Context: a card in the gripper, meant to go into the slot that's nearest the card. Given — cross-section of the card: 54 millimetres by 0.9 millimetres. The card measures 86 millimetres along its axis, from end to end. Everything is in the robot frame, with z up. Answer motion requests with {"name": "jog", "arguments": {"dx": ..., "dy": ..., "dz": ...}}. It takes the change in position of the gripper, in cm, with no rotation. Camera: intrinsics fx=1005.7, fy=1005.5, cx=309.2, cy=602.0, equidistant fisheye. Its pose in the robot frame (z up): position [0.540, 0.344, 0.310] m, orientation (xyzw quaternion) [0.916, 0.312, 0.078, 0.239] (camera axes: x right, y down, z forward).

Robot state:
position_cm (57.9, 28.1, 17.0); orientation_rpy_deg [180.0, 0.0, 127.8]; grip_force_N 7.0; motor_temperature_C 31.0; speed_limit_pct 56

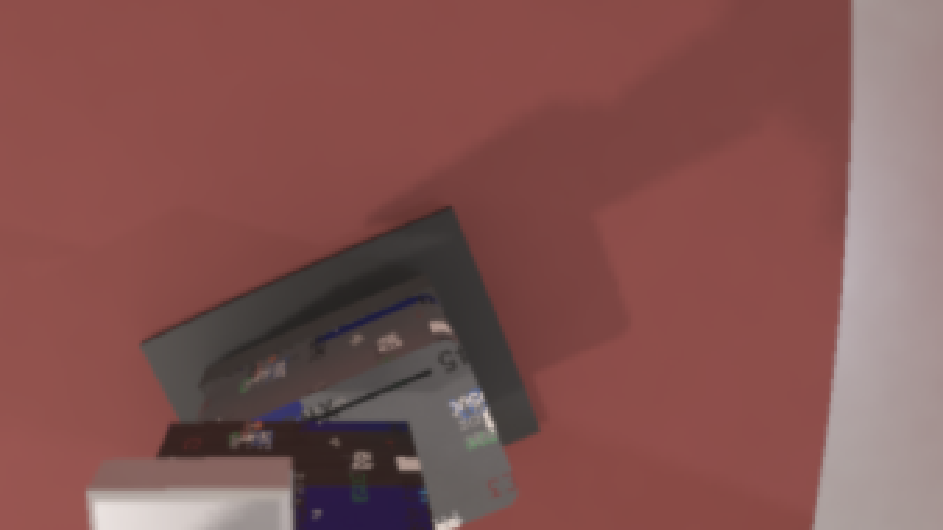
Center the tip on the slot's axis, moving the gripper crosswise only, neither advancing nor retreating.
{"name": "jog", "arguments": {"dx": 0.8, "dy": 0.3, "dz": 0.0}}
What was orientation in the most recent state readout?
[180.0, 0.0, 127.8]
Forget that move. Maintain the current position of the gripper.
{"name": "jog", "arguments": {"dx": 0.0, "dy": 0.0, "dz": 0.0}}
